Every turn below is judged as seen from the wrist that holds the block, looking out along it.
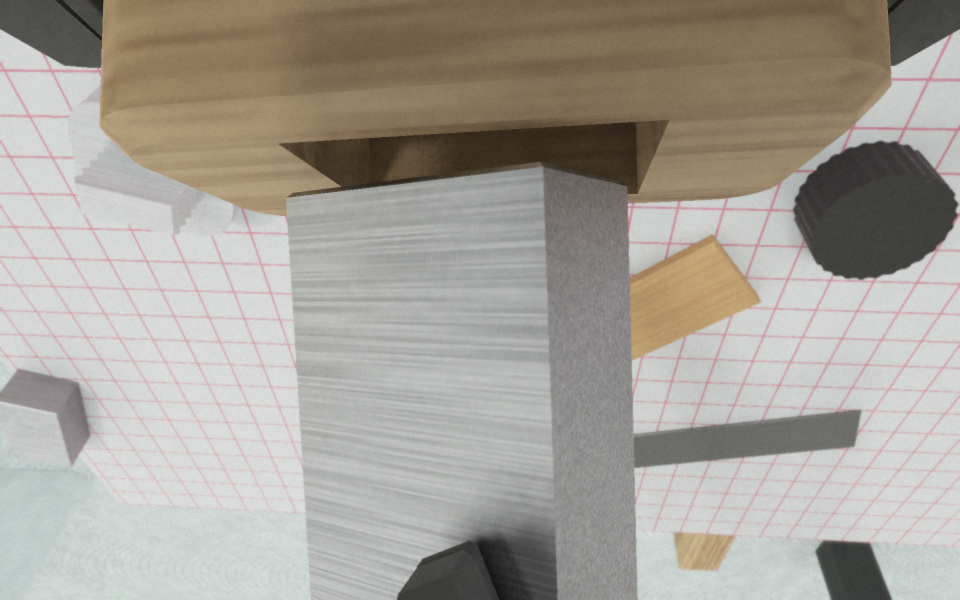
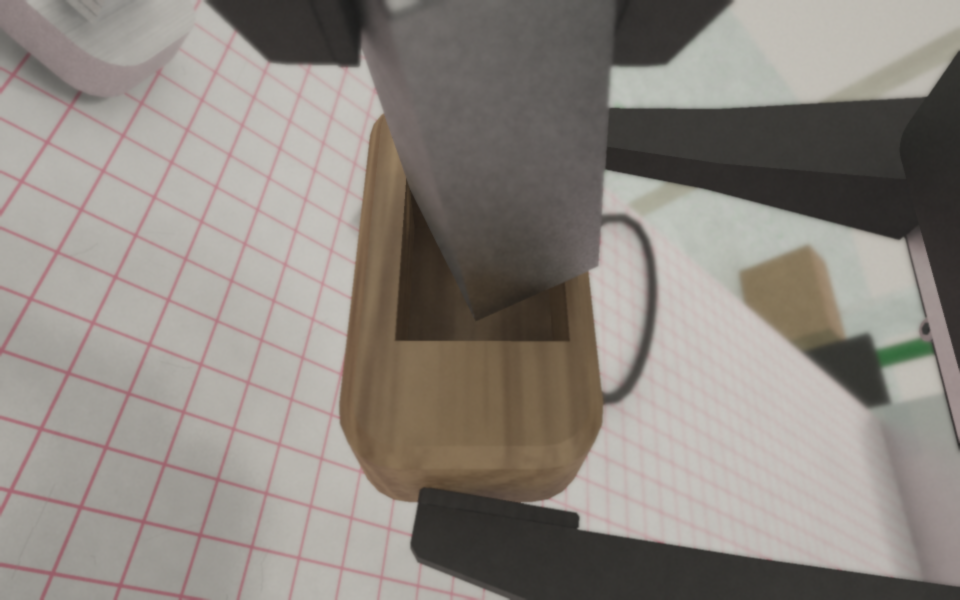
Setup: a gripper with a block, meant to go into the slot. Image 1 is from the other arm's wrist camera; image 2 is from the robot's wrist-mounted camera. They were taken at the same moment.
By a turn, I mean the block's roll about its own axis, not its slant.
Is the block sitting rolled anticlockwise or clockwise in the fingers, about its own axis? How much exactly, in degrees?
Anticlockwise, 22.9 degrees

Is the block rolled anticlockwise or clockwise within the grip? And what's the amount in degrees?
Anticlockwise, 22.9 degrees
